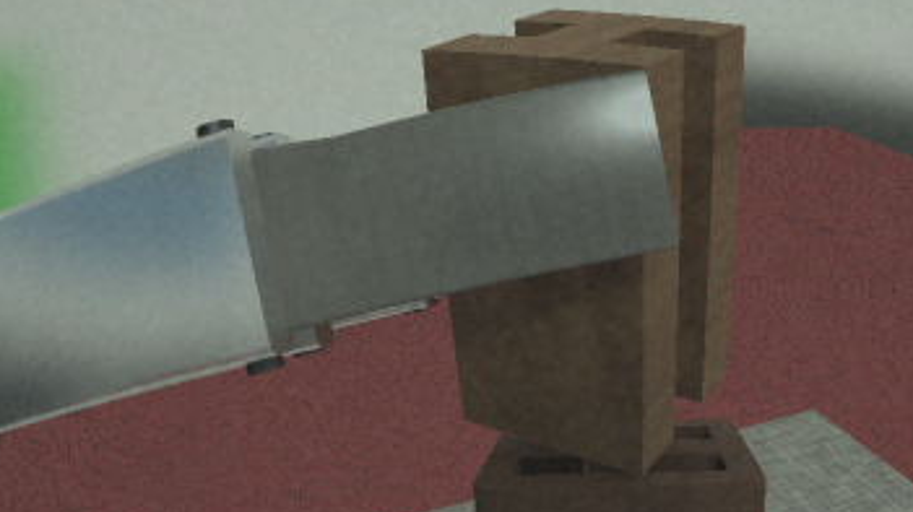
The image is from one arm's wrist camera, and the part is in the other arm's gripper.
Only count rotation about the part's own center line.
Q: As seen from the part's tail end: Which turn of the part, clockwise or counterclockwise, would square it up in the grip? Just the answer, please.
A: Counterclockwise
